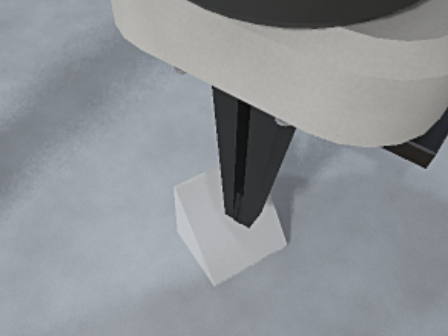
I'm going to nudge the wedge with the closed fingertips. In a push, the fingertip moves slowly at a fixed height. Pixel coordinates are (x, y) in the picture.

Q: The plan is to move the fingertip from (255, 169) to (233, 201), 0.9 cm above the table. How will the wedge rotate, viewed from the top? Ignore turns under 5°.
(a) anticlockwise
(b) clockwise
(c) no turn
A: c
